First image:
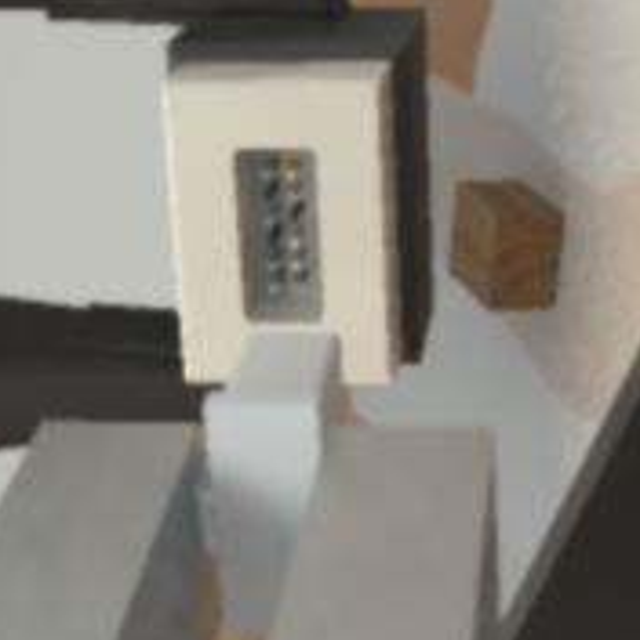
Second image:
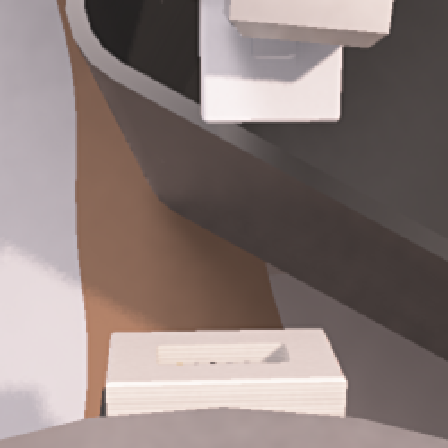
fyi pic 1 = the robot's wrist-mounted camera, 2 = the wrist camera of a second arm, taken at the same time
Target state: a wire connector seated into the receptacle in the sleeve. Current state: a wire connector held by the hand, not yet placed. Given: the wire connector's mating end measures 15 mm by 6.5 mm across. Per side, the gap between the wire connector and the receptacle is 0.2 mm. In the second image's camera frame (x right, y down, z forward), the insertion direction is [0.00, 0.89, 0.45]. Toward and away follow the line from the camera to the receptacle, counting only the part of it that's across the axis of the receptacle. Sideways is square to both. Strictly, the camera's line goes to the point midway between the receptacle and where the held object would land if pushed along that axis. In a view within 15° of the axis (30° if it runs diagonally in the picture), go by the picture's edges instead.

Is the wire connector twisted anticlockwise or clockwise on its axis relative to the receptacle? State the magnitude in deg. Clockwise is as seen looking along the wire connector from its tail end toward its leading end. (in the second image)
0 deg
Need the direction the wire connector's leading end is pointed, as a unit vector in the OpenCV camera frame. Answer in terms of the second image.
[0.01, 0.90, 0.43]
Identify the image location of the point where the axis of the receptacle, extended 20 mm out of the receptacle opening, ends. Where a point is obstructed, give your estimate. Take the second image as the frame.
(221, 178)
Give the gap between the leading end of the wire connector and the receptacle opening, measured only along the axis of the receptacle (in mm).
25.4
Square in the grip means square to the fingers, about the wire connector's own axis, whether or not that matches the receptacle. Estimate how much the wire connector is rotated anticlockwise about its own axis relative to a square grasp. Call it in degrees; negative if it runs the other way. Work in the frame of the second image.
0
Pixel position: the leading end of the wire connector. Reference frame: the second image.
(269, 118)
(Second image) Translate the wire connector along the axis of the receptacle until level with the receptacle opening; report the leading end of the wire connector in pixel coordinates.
(265, 337)
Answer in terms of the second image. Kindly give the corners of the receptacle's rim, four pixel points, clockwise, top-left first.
(155, 345), (284, 342), (291, 362), (155, 365)
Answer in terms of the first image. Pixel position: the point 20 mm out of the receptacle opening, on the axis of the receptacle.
(232, 326)
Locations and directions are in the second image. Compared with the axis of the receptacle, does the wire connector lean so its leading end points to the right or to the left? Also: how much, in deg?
0 deg
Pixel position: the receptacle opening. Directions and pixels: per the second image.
(222, 353)
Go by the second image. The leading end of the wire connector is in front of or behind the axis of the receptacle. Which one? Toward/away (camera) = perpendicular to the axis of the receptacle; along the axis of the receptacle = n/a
behind
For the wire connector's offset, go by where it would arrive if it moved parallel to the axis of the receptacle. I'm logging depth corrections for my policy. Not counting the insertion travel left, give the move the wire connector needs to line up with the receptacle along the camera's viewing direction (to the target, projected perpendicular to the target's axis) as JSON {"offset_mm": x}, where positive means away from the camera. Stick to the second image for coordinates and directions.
{"offset_mm": -6.0}
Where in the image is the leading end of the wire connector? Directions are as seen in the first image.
(300, 429)
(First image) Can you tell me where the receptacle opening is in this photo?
(278, 237)
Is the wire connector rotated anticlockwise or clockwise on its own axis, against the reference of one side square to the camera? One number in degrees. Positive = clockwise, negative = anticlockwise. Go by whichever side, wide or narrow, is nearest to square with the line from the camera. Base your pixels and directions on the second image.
-6
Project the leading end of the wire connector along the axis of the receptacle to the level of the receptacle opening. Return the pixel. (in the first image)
(348, 301)
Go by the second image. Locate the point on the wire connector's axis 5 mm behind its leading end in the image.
(269, 70)
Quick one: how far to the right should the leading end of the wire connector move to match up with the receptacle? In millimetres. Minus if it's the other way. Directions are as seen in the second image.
-5.2
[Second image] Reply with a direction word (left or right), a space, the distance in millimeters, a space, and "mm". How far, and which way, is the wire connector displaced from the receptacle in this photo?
right 5.2 mm
